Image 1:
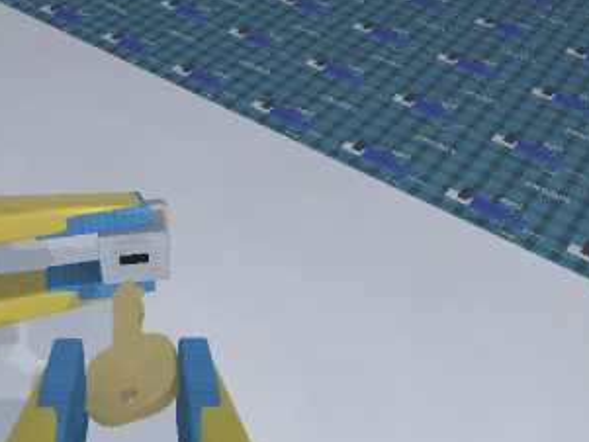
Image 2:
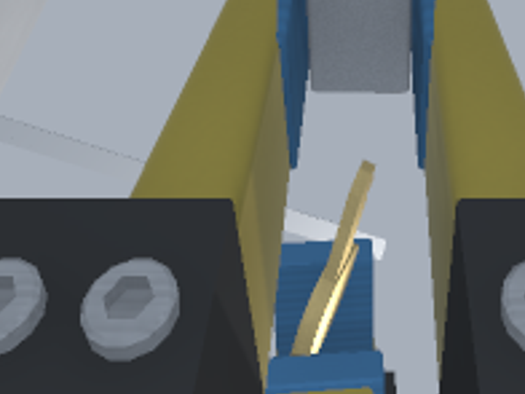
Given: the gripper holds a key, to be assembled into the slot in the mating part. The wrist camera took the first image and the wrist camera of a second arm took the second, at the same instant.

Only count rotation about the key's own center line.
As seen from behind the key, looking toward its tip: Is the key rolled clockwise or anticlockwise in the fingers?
anticlockwise
